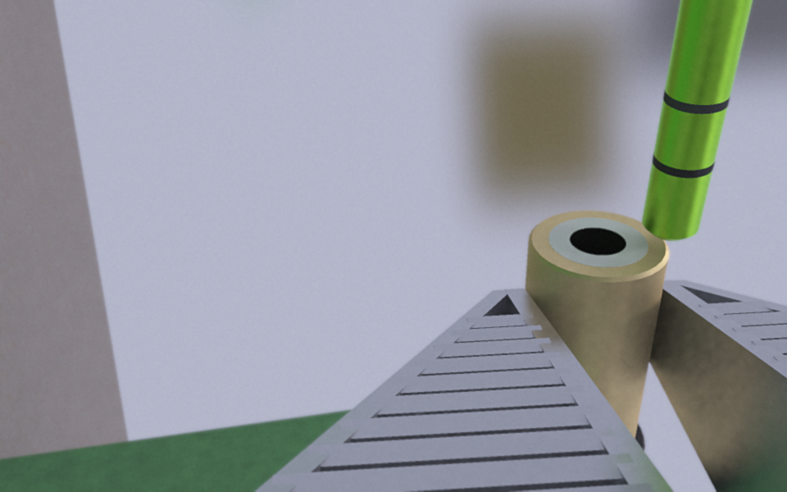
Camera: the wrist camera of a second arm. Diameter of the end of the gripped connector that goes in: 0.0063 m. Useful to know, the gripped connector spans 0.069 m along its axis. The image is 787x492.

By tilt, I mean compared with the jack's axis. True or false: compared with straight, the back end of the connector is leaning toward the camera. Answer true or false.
true

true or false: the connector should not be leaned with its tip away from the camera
true

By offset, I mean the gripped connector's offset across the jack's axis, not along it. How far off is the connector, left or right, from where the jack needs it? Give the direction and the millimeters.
7.7 mm right
